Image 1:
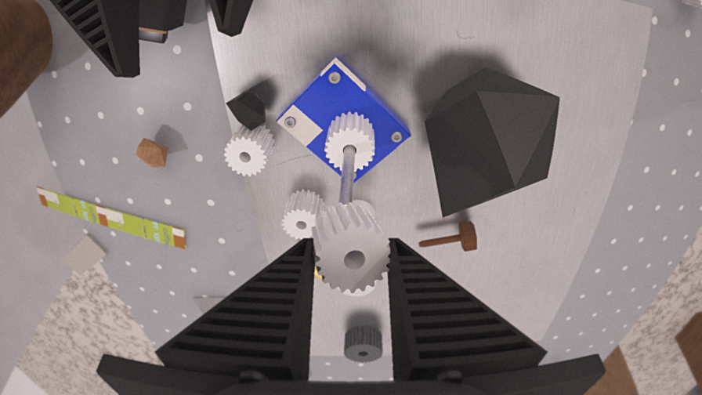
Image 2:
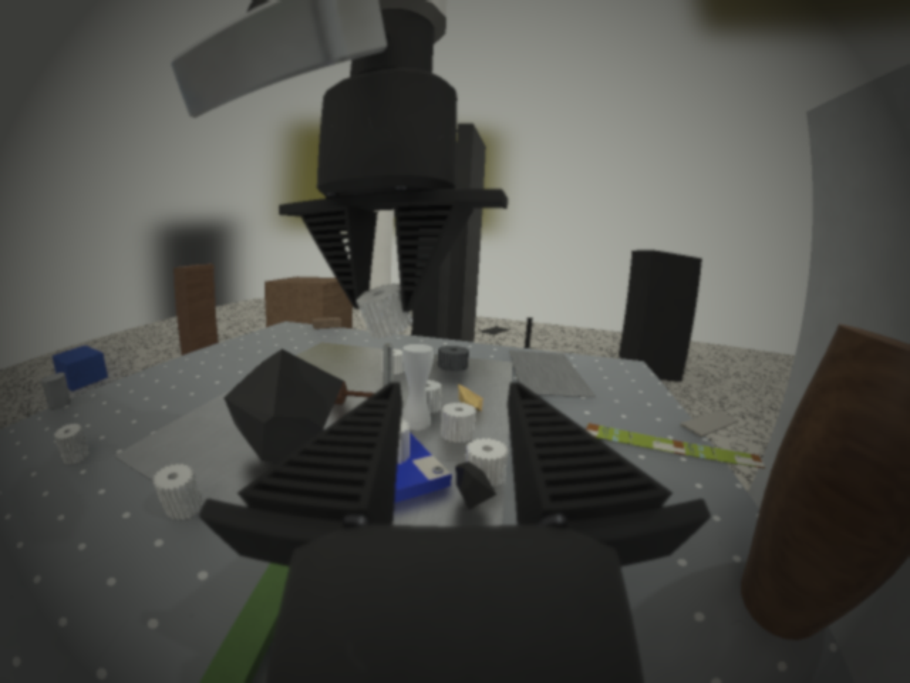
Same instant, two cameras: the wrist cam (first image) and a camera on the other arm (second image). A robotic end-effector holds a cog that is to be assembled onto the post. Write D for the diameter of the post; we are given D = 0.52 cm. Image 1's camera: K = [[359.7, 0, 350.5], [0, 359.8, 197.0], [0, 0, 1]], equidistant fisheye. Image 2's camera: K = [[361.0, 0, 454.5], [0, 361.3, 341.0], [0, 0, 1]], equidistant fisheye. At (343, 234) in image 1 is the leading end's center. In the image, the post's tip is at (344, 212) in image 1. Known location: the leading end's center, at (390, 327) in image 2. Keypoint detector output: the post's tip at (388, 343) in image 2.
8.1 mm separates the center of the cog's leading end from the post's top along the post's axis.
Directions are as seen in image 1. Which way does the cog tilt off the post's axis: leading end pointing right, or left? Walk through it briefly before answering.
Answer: Leading end at (343, 234)
10 mm back along its center line: (349, 246)
If it were straight, that would be at (342, 255)
The difference has a component of 6.1 px right
At about 3.16 px/mm, that's 6.1 / 3.16 = 1.9 mm
Its rear end leans asin(1.9 / 10) = 11° that way, so its leading end points left
Answer: Left
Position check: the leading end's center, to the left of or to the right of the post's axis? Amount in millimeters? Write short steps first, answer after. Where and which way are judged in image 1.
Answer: Leading end at (343, 234), post at (344, 212)
Gap along the axis ≈ 8.1 mm
Pushed straight on, it lands at (344, 219)
Its miss has a component of 0.7 px right
Scale that way ≈ 2.82 px/mm
Offset = 0.7 / 2.82 = 0.2 mm
Answer: 0.2 mm right
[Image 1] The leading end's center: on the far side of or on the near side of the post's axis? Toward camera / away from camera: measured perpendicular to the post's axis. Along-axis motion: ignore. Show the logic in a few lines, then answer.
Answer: Image 1: leading end at (343, 234), post at (344, 212)
Image 2: leading end at (390, 327), post at (388, 343)
Let g be the gap along the axis, d the offset away from image 1's camera, and s the offset to the right in image 1
s ≈ 0.3 mm
In image 1 it looks 7.5 mm out along the axis: 0.61 g + 0.79 d = 7.5
In image 2 it looks 8.6 mm out along the axis: 0.96 g + 0.23 d + 0.12 s = 8.6
Solving: g = 8.2 mm, d = 3.2 mm
Answer: Far side
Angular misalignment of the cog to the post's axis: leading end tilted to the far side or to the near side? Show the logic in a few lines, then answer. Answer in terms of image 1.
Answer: Leading end at (343, 234)
10 mm back along its center line: (349, 246)
If it were straight, that would be at (342, 255)
The difference has a component of 7.2 px to the near side
At about 2.27 px/mm, that's 7.2 / 2.27 = 3.2 mm
Its rear end leans asin(3.2 / 10) = 19° that way, so its leading end points to the far side
Answer: Far side
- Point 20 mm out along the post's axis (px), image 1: (341, 251)
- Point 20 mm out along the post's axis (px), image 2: (388, 304)
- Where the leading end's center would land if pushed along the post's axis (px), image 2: (390, 342)
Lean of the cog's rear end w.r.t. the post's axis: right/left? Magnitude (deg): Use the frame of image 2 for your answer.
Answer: 18° left
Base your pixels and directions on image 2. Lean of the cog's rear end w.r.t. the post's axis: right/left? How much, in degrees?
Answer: 18° left
